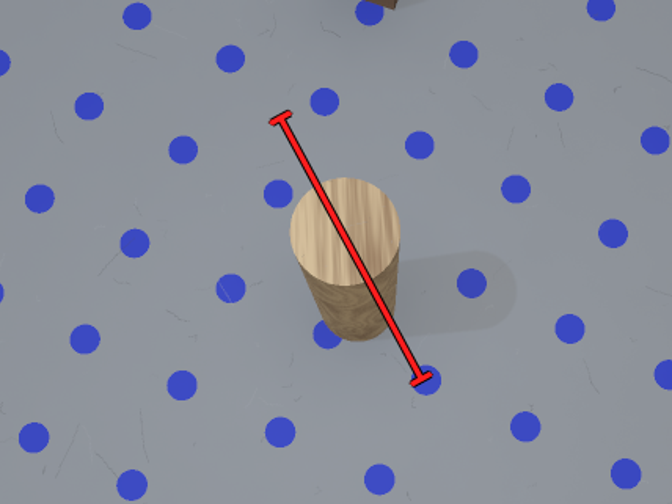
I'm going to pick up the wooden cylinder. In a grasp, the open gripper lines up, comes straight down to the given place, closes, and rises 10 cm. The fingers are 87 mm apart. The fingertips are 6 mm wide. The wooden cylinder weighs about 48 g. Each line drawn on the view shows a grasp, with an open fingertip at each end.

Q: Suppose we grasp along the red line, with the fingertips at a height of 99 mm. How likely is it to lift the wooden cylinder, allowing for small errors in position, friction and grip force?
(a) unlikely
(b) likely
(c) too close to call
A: b
